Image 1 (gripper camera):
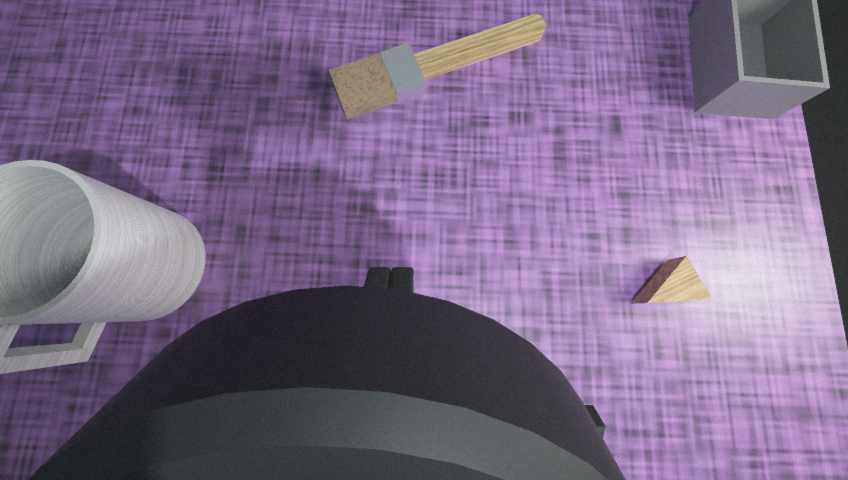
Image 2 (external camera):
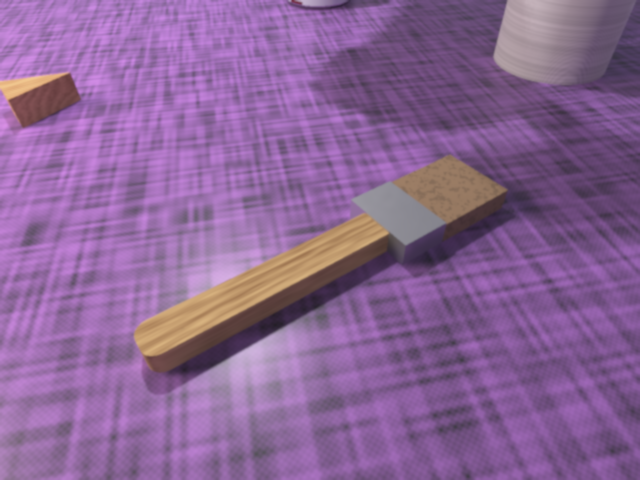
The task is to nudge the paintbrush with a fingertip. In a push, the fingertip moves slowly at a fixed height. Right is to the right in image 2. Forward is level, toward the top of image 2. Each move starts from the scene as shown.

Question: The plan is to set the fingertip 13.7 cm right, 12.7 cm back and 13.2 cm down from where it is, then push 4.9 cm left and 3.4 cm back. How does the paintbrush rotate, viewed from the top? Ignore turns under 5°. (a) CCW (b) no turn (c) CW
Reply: b

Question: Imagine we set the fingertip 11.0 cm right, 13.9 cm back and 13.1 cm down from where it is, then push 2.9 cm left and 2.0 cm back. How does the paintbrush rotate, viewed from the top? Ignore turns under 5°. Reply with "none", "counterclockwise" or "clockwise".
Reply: none

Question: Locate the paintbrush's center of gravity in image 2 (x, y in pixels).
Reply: (366, 236)

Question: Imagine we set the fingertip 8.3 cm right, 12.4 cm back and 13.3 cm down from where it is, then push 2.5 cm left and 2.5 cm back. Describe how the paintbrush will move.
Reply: It slides along with almost no turn.
